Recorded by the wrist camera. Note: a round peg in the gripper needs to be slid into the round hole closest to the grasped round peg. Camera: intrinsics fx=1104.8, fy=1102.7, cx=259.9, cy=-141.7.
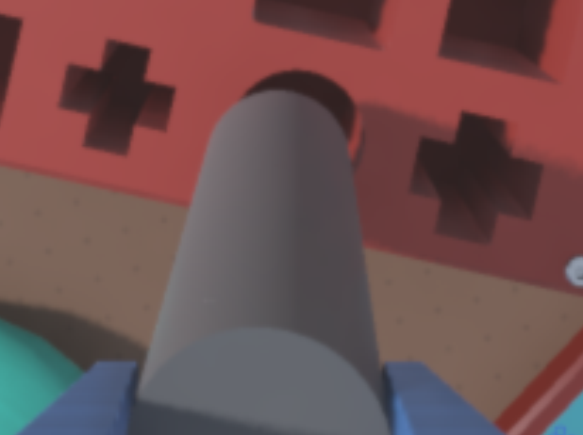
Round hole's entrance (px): (296, 138)
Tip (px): (278, 161)
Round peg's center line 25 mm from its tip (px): (274, 211)
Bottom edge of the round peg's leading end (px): (278, 232)
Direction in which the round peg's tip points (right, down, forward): [0.04, -0.03, 1.00]
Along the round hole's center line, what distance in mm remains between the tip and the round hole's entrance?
Can't tell exactly when looking along the axis: roughly 0 to 15 mm. A look from the side would settle it.
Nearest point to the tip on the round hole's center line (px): (298, 154)
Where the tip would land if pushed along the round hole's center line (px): (277, 145)
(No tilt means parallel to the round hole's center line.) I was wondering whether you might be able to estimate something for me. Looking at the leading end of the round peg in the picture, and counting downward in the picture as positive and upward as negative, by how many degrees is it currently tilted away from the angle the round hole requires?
-2.0°
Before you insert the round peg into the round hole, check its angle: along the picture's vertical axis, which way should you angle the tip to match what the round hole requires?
Down
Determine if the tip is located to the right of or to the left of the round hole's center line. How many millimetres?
4 mm left
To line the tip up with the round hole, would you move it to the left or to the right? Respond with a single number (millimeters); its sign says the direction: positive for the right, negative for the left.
4
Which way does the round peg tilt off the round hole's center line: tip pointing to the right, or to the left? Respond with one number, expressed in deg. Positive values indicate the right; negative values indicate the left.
2.1
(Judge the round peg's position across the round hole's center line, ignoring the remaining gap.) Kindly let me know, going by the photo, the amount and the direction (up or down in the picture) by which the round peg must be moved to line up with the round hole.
Up, 1 mm
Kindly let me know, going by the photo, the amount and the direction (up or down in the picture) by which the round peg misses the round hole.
Down, 1 mm
